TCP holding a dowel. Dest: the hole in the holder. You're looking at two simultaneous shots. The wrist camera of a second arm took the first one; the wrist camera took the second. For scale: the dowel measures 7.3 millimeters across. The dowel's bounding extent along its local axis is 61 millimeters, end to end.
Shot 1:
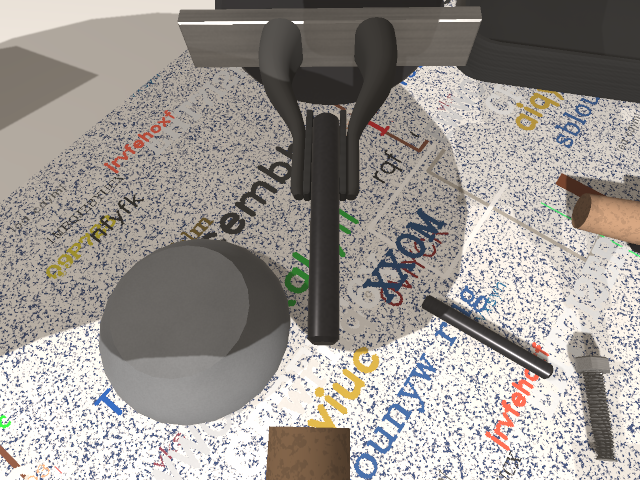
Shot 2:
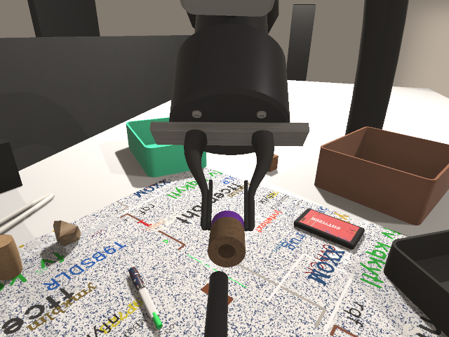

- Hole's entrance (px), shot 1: [309, 427]
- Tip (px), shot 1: [323, 343]
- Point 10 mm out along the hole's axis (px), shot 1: [311, 377]
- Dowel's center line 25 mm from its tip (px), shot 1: [324, 240]
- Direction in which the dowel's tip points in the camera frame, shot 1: [-0.01, 0.93, -0.37]
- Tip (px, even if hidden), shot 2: [219, 276]
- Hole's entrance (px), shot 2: [226, 252]
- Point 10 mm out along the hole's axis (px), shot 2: [225, 267]
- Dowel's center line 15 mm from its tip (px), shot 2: [217, 306]
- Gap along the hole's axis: 17.2 mm
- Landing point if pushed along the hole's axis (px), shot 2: [221, 249]
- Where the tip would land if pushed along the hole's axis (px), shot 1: [321, 427]
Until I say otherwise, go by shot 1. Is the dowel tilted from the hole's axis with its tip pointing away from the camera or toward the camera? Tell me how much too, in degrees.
1° away
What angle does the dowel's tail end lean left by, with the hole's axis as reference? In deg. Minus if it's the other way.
+1
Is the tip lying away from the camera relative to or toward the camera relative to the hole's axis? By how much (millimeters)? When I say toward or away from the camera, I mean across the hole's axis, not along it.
1.6 mm toward
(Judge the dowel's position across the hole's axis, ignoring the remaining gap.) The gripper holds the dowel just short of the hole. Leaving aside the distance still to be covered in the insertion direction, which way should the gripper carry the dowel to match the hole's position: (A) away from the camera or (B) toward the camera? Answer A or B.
A
